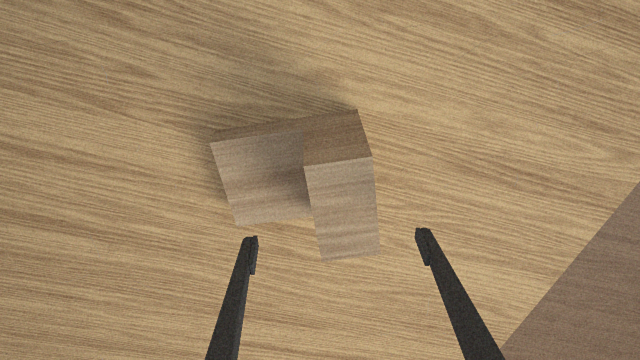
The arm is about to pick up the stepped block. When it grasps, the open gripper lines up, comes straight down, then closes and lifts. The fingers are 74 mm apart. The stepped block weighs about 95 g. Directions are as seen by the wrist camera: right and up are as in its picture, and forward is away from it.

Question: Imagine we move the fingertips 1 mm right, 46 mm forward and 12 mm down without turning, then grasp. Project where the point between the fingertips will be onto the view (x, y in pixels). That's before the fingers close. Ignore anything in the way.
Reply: (335, 245)

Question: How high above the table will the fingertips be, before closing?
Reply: 36 mm

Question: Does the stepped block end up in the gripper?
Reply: No

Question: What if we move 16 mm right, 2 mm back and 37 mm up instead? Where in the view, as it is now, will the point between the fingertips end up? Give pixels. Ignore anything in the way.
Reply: (371, 157)

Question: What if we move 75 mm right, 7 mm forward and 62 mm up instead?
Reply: (489, 108)
